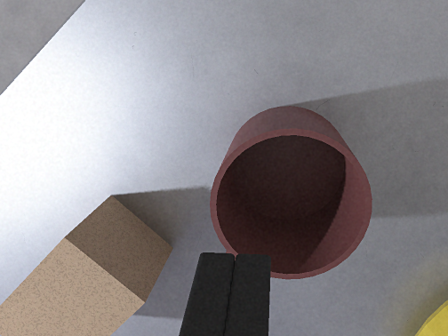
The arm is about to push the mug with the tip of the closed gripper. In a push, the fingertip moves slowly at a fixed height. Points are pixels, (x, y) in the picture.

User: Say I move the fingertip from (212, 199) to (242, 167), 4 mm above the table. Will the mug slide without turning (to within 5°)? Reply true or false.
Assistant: false
